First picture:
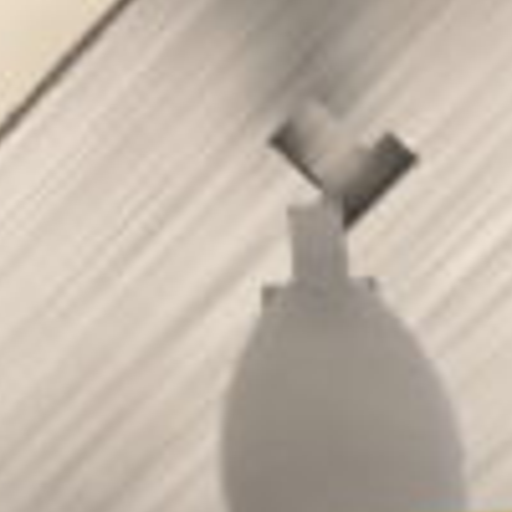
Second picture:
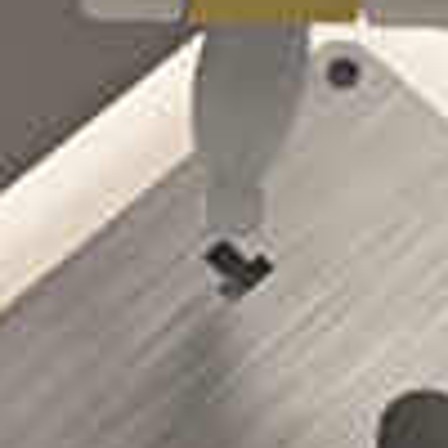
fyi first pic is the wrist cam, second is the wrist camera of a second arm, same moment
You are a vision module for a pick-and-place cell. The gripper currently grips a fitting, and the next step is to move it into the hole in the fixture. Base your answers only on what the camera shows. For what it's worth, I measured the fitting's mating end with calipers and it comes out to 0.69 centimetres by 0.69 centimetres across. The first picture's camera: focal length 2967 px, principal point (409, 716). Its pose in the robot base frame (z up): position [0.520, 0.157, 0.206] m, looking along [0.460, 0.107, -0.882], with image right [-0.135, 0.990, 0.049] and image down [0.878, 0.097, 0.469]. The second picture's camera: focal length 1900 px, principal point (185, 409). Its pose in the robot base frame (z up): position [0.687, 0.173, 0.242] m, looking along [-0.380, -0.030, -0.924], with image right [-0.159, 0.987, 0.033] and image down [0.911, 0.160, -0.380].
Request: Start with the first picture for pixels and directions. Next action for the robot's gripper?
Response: Turn the fitting 42.2 degrees anticlockwise, as seen from its tail end. Move the fitting 1.5 mm to the right and 0.6 mm toward the viewer. Then push it straight in.
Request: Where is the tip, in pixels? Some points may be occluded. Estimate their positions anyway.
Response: (317, 257)
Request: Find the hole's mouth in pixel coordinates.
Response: (333, 161)
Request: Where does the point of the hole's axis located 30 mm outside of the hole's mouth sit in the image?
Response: (348, 329)
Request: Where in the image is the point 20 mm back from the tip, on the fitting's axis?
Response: (333, 390)
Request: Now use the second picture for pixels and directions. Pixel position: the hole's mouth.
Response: (233, 266)
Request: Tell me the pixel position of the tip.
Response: (228, 210)
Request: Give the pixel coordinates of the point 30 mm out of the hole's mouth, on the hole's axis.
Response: (247, 147)
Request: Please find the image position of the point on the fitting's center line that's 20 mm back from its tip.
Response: (242, 127)
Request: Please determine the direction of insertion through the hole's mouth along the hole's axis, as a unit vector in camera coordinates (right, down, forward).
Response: [-0.03, 0.38, 0.92]
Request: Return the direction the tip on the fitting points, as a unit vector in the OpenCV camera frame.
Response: [-0.05, 0.36, 0.93]
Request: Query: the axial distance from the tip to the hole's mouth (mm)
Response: 16.2
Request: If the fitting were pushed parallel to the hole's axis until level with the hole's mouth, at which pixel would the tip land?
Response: (221, 270)
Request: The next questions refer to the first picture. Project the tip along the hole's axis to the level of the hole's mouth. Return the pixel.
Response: (311, 172)
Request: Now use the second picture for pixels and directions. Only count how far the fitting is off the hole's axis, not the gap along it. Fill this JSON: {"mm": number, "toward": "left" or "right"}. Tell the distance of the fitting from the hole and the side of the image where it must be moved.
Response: {"mm": 1.4, "toward": "right"}
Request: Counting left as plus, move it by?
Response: -1.4 mm
